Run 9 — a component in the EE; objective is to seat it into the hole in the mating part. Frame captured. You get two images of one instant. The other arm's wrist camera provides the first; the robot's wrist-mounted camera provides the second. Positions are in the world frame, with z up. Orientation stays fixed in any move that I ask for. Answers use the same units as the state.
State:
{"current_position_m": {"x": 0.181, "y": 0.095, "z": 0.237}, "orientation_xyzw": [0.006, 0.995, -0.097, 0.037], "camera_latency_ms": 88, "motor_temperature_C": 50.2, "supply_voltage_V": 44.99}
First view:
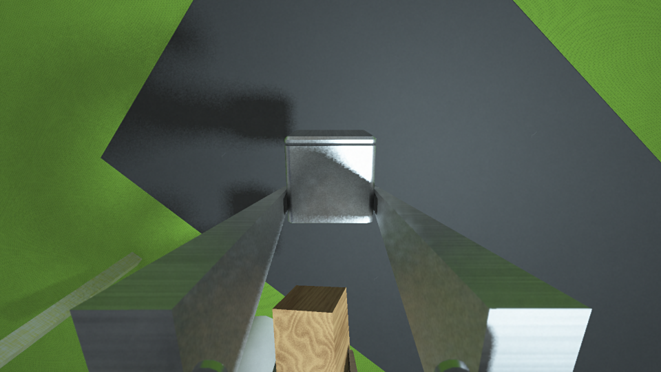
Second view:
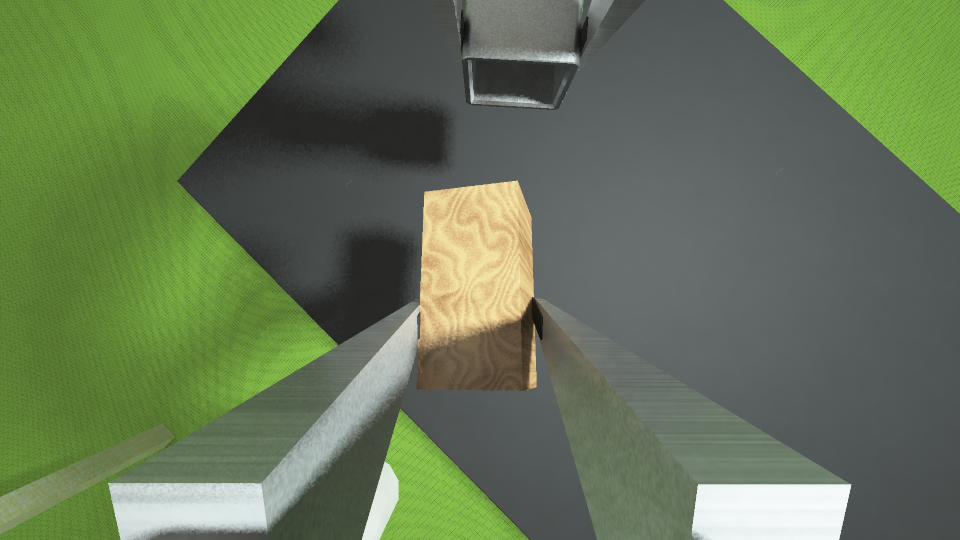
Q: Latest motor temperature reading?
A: 50.2 C
